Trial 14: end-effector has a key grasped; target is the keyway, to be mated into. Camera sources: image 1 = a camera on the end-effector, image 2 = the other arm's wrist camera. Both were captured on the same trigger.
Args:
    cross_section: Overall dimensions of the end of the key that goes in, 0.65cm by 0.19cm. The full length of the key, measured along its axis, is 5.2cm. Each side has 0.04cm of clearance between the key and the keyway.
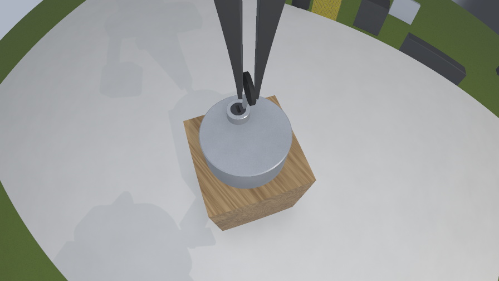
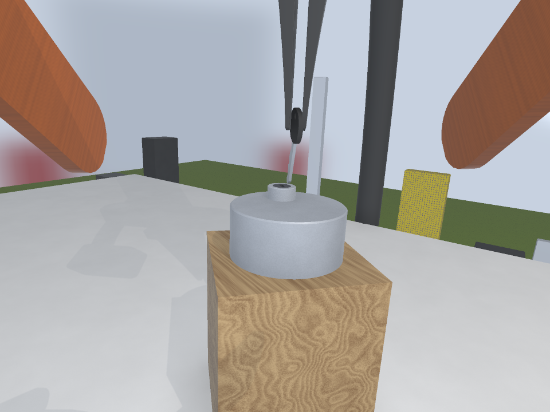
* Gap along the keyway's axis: 2.2 mm
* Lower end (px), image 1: x=243, y=105
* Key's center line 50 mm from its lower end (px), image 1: x=250, y=84
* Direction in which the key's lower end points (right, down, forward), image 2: [-0.10, 0.80, 0.60]
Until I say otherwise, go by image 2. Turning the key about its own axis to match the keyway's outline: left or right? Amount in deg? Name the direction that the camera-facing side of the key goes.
Can't tell exactly from this view: somewhere between 27° left and 8° right. A closer look or another angle would help.
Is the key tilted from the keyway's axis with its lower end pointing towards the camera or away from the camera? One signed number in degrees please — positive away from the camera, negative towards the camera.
21
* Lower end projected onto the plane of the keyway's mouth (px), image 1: x=243, y=107
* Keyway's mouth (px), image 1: x=238, y=108
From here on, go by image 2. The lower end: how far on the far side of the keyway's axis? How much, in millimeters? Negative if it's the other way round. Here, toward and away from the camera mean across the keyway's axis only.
1.4
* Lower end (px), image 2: x=288, y=182
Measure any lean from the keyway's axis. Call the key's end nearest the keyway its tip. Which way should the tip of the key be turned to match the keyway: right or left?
Right
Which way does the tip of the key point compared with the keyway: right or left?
Left
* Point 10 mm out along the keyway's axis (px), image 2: x=282, y=171
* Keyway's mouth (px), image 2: x=281, y=185
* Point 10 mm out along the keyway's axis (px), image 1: x=237, y=101
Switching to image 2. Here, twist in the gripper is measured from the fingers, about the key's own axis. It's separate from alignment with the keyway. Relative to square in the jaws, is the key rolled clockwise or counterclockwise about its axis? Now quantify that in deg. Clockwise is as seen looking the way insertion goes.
Hard to tell from this view: somewhere between 12° counterclockwise and 47° counterclockwise. A closer look or another angle would help.
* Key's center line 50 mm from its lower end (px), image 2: x=298, y=112
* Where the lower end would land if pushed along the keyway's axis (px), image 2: x=288, y=185
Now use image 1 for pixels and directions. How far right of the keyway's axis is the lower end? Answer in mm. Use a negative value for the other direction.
4.3
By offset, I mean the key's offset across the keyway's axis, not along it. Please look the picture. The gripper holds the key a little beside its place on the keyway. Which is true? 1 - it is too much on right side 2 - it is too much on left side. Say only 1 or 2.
1
